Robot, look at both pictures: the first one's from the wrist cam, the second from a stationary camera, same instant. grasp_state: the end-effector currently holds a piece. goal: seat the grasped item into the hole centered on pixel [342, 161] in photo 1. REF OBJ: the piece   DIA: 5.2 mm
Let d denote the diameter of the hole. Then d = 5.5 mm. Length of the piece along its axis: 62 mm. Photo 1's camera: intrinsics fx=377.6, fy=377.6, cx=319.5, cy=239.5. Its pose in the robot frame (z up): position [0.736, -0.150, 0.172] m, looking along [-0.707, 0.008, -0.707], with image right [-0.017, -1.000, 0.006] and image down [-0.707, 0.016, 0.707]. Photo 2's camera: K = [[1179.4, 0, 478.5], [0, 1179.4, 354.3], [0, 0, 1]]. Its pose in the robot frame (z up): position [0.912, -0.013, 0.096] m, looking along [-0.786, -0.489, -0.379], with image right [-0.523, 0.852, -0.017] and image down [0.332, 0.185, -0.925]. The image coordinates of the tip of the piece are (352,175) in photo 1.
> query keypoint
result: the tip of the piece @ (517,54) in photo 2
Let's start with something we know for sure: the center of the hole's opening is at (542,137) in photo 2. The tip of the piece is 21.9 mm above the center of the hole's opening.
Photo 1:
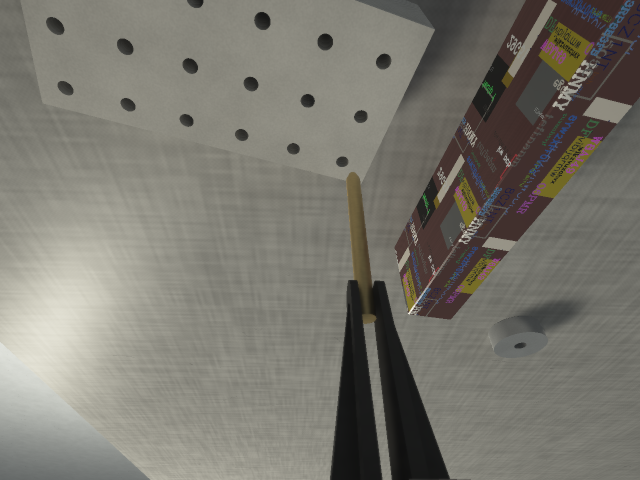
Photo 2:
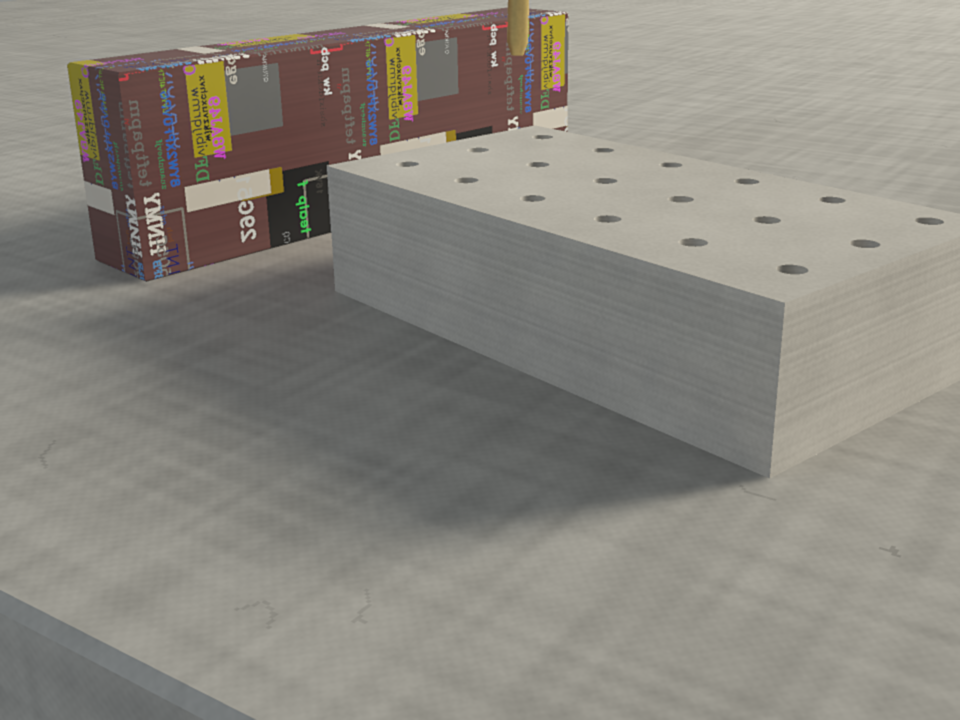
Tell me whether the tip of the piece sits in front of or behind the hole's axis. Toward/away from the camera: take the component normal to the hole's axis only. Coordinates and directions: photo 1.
In front
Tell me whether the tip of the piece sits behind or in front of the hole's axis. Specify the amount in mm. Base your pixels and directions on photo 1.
8.1 mm in front
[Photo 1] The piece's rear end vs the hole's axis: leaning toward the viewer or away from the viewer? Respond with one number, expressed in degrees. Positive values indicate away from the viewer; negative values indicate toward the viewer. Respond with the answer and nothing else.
2.8
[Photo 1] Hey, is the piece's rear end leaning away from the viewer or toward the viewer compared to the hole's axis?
Away
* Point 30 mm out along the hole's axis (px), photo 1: (346,206)
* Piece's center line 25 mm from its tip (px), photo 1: (357,221)
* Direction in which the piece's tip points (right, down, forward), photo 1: [0.00, -0.74, 0.67]
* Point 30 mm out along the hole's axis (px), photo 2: (542,18)
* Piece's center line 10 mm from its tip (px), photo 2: (518,13)
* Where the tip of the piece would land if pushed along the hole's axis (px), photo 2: (517,142)
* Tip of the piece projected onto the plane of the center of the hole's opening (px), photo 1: (349,144)
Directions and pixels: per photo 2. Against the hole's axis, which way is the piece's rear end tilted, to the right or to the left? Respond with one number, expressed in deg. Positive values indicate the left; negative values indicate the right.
-1.6
